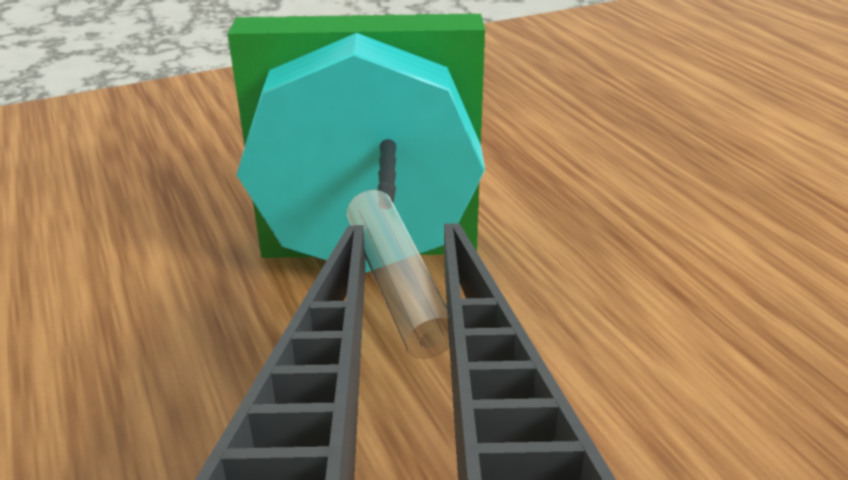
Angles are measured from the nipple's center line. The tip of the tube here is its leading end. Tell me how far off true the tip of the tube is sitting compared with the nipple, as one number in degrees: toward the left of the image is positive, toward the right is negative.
18°

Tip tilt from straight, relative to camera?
4° toward the camera.

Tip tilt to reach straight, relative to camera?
4° away from the camera.

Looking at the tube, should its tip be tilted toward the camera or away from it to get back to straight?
away

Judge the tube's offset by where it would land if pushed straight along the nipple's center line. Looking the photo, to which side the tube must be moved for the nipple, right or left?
Right
